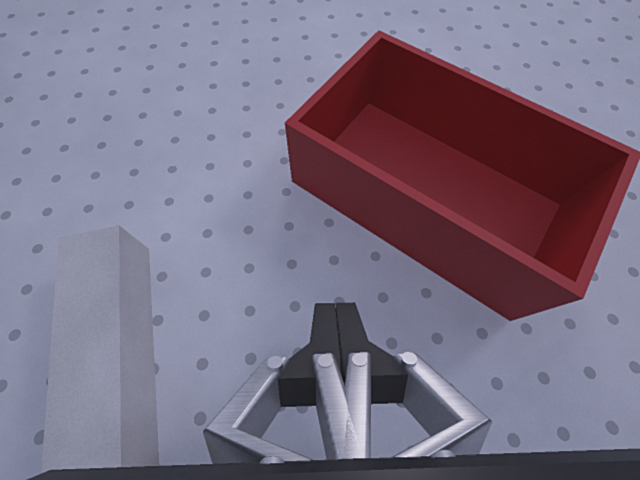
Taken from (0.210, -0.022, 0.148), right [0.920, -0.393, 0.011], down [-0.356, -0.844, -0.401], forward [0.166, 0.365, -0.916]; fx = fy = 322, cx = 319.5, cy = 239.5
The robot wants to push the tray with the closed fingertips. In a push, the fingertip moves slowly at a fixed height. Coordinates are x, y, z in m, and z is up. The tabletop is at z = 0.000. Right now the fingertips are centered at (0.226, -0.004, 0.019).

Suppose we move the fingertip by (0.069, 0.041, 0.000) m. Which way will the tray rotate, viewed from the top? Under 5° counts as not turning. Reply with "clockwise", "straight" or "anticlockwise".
straight

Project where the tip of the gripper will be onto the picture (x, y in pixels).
(431, 179)

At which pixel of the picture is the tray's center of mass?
(437, 175)
